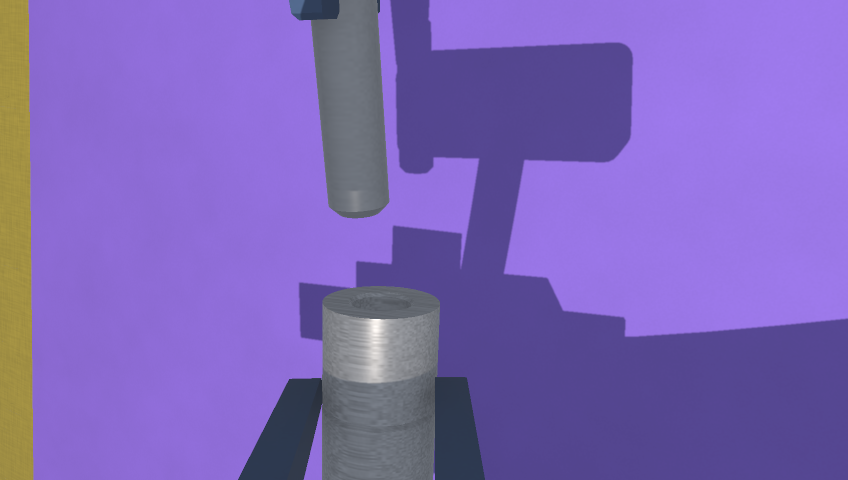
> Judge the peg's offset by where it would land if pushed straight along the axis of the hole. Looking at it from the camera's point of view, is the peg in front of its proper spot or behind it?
front
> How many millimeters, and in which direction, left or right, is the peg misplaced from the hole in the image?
5.1 mm, left
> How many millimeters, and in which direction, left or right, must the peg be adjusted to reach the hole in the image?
5.1 mm, right
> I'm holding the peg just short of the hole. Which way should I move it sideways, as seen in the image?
Right.
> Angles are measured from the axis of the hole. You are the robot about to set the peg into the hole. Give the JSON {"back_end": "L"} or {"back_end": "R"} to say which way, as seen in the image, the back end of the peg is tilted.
{"back_end": "L"}
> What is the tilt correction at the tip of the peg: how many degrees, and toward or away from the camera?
8° toward the camera
